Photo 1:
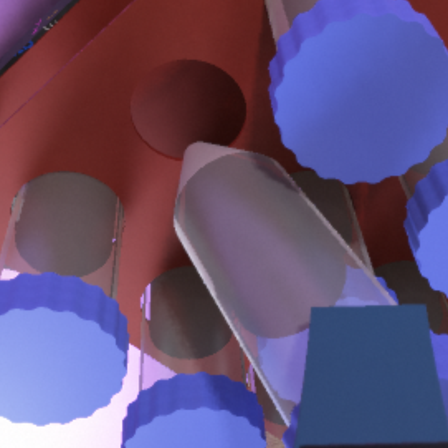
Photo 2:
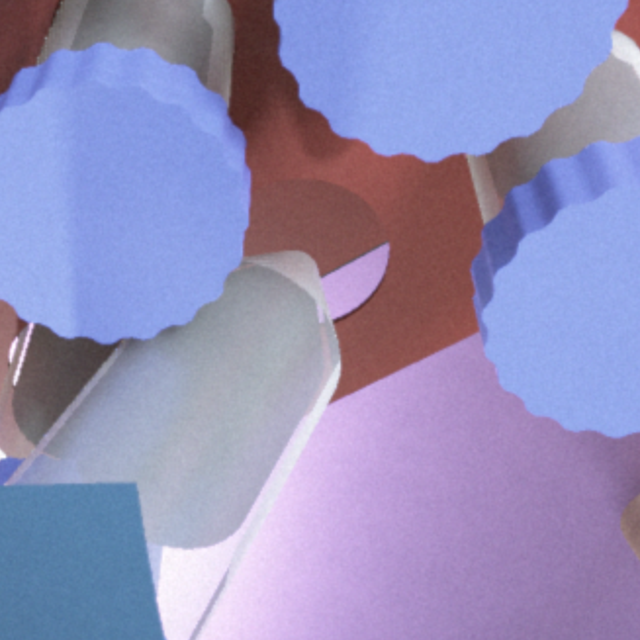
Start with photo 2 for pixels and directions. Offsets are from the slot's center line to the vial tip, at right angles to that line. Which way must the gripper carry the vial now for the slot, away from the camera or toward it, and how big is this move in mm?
Away from the camera, 5 mm.

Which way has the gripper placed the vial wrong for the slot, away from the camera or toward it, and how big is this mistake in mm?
Toward the camera, 5 mm.

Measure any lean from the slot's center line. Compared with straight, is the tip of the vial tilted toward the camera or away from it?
The tip is tilted 3° away from the camera.

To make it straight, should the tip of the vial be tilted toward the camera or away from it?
The tip should be tilted 3° toward the camera.

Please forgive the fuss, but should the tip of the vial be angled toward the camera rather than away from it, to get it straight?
Yes

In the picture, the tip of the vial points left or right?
right
